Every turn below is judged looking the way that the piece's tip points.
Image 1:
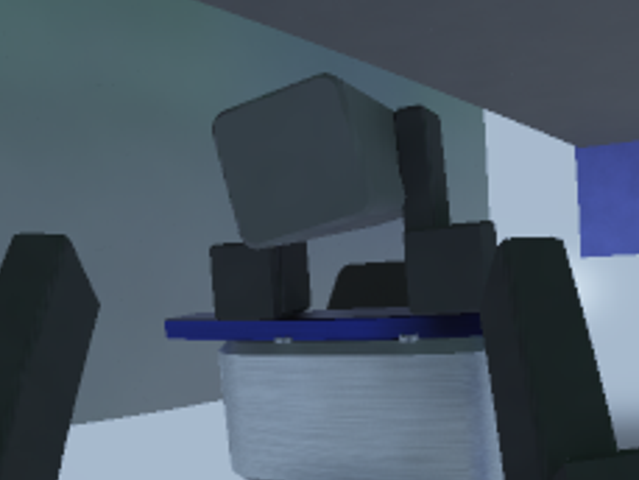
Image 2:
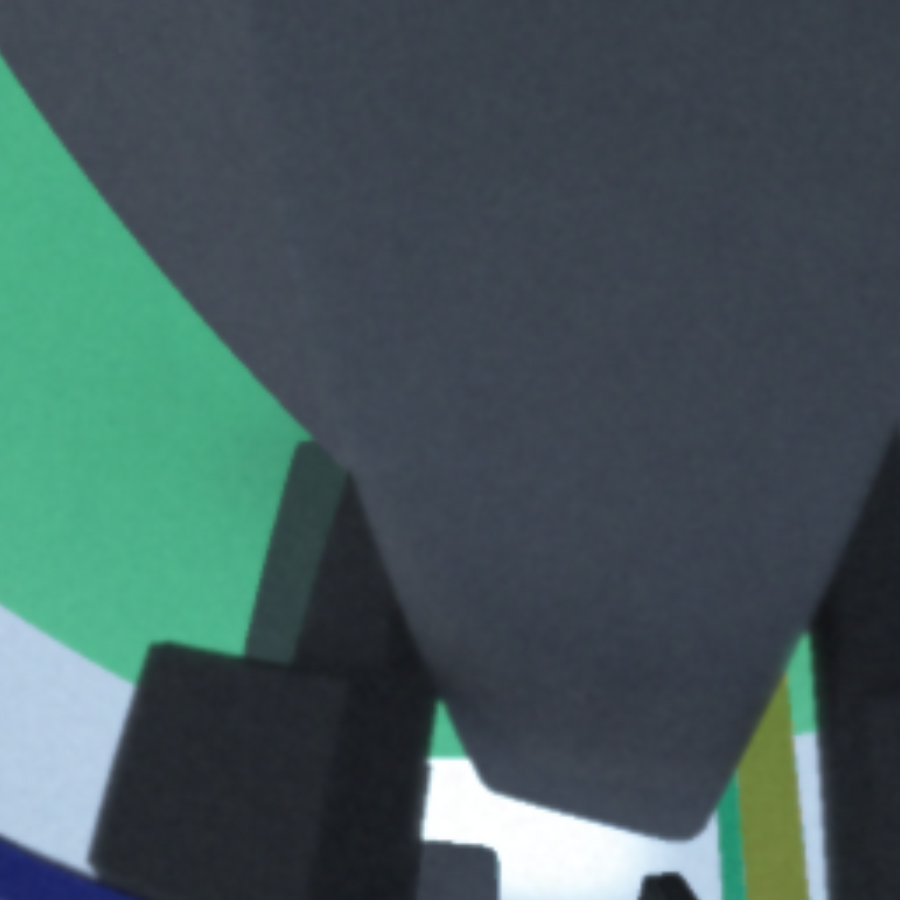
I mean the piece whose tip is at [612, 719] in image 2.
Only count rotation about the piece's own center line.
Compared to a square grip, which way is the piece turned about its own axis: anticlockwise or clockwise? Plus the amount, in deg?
Clockwise, 11 degrees
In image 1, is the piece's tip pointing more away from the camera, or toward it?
Toward
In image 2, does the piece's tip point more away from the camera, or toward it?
Away
